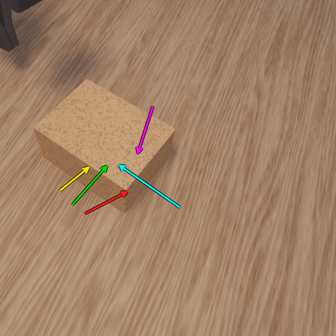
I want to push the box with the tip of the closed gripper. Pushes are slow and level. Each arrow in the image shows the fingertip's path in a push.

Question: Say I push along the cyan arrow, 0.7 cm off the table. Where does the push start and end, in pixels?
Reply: From (179, 207) to (119, 165)

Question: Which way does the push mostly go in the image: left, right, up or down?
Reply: left

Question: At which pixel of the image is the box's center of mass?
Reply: (104, 144)

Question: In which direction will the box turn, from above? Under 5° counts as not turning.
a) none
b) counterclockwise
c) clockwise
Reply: a
